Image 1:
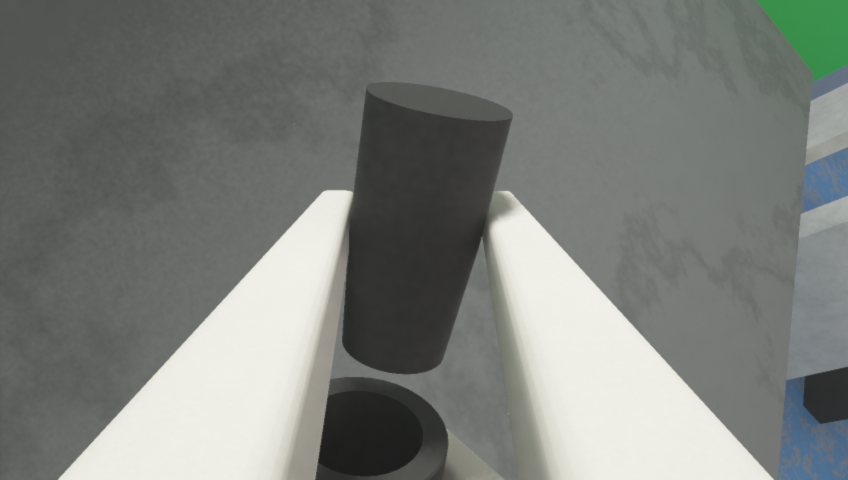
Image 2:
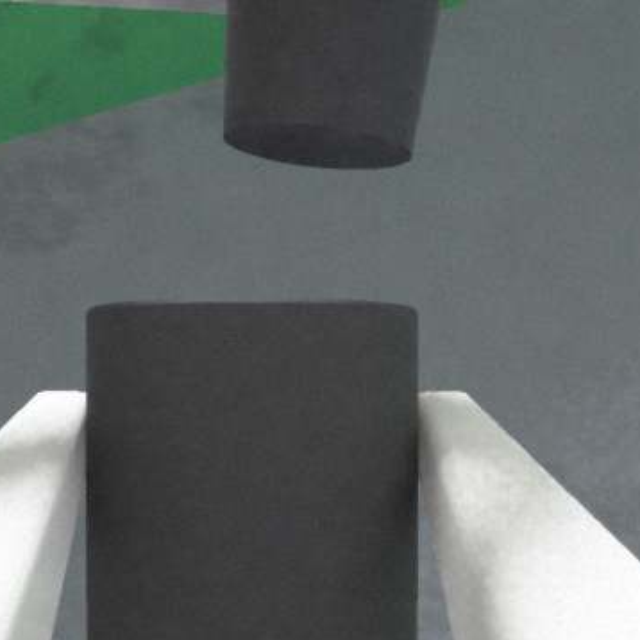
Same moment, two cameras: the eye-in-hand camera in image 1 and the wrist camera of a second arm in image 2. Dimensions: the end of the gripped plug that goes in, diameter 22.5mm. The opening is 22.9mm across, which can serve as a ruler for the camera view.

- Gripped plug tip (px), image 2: (317, 147)
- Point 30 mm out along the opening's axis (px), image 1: (377, 292)
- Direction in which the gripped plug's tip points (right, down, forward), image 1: [-0.18, 0.92, 0.36]
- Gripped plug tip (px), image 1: (393, 345)

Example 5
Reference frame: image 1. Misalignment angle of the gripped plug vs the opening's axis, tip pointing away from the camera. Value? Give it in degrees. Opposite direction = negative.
-6

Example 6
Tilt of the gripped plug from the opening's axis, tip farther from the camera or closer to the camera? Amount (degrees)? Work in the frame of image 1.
6 degrees closer
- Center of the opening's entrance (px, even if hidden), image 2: (252, 310)

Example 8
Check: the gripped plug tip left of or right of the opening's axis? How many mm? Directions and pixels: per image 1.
3.9 mm right

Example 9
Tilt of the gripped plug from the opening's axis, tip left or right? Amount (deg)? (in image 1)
3 degrees left

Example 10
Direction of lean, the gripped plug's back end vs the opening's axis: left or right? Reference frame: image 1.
Right
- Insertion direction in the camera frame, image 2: [0.00, 1.00, 0.02]
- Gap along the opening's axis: 16.0 mm
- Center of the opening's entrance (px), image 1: (361, 430)
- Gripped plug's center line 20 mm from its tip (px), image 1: (412, 245)
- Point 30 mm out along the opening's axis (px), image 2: (252, 3)
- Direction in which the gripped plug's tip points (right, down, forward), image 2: [-0.11, 0.99, -0.01]

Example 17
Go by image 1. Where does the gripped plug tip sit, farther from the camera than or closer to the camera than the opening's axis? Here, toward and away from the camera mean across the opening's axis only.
Farther
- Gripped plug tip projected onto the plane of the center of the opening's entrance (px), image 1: (384, 414)
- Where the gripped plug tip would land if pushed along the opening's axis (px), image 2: (317, 310)

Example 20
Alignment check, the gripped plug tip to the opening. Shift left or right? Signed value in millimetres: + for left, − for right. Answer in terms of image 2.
6.4

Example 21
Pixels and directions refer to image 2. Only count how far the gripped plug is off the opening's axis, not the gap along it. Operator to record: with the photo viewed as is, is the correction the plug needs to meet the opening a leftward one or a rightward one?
Leftward

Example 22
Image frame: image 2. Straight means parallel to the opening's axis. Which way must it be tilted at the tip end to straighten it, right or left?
right
